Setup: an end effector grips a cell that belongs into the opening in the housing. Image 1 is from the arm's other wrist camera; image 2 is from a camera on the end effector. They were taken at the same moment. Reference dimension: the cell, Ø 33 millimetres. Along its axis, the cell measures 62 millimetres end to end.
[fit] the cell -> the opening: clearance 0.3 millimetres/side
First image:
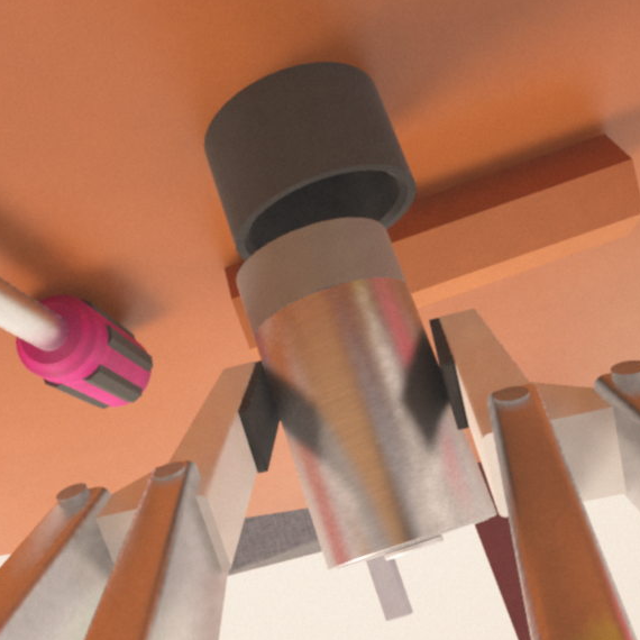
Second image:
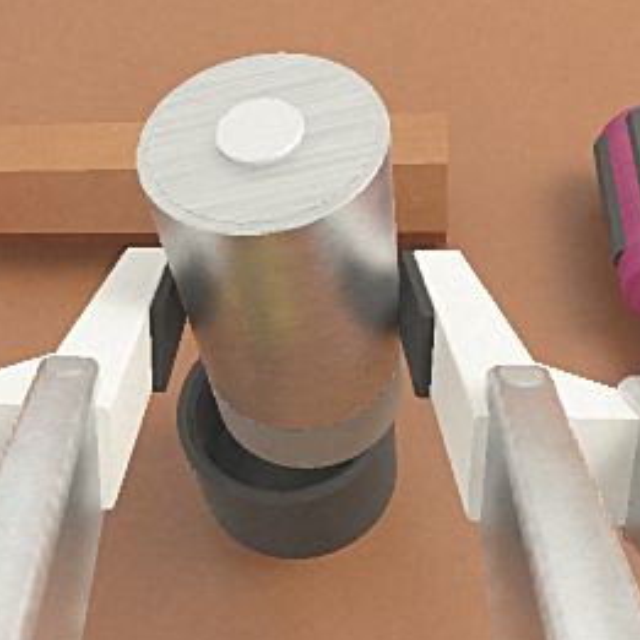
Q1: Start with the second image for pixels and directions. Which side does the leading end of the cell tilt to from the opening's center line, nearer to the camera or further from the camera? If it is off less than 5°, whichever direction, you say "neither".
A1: neither
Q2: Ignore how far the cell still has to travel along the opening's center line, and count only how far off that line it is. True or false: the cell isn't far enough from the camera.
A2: True
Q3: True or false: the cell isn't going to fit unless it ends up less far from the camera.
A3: False
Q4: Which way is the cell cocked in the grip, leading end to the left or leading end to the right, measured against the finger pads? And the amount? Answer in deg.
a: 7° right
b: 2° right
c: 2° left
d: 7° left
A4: a
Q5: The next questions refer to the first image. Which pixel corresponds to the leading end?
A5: (311, 258)
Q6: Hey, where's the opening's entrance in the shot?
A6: (326, 221)
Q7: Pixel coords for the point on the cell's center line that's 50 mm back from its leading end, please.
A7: (392, 487)
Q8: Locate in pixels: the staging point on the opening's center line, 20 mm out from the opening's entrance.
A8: (357, 305)
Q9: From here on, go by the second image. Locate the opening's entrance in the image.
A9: (282, 404)
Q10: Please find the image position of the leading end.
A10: (309, 384)
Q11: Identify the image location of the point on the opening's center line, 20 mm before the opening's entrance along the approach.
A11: (267, 343)
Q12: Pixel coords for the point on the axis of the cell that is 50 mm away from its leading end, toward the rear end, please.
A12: (271, 193)
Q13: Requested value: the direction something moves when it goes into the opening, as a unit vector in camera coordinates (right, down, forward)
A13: [0.18, 0.61, 0.77]
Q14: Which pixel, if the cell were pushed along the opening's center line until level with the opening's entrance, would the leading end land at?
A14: (313, 404)
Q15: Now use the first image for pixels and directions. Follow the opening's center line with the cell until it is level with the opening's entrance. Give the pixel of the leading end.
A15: (301, 230)
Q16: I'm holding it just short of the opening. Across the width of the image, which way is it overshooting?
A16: To the left.
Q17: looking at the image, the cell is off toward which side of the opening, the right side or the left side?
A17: the left side
